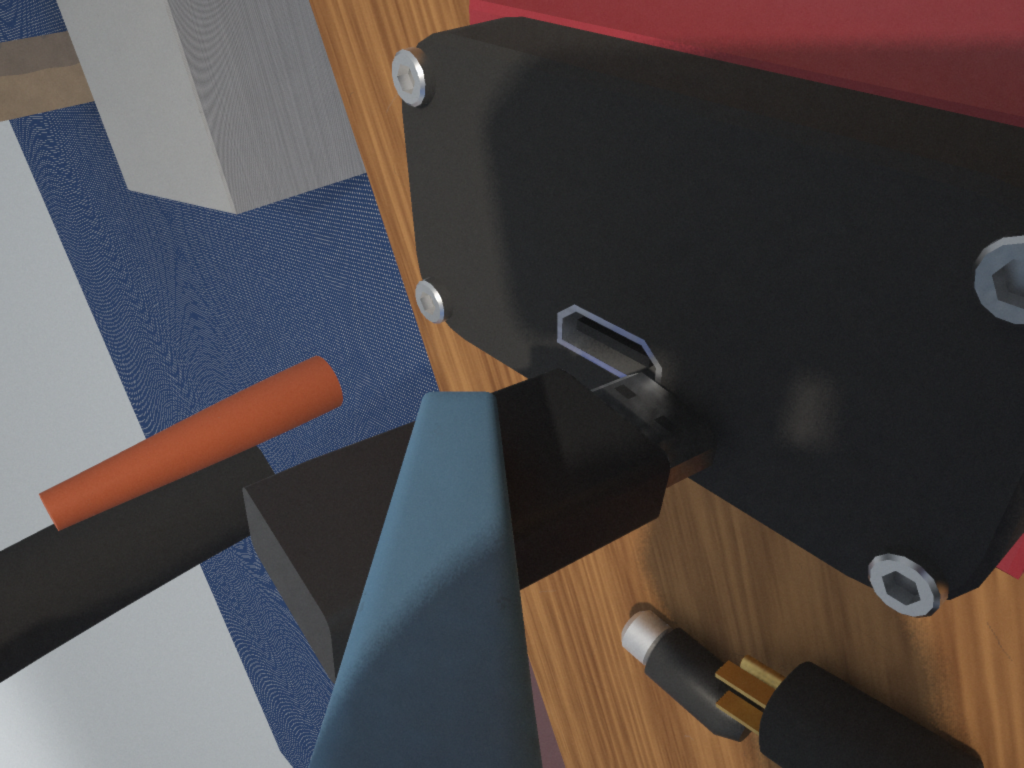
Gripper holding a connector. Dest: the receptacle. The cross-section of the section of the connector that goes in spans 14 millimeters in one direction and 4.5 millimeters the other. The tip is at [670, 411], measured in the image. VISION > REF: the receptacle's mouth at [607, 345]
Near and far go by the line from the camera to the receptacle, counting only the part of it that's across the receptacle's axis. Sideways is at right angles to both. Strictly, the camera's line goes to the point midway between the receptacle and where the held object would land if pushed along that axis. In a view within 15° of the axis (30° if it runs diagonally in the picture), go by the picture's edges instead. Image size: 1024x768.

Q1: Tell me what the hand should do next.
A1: Tilt the connector's rear end 8° down in the image, pivoting on its tip. Turn it 4° counterclockwise, as seen from its rear end. Move the connector 9.9 mm up in the image and 4.5 mm away from the camera. Then push it straight in.
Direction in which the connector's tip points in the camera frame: [0.81, -0.30, 0.50]
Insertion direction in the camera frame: [0.74, -0.41, 0.53]

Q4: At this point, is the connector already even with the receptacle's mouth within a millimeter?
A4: Yes
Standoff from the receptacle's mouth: 1.0 mm
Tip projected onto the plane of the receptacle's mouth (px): [676, 407]
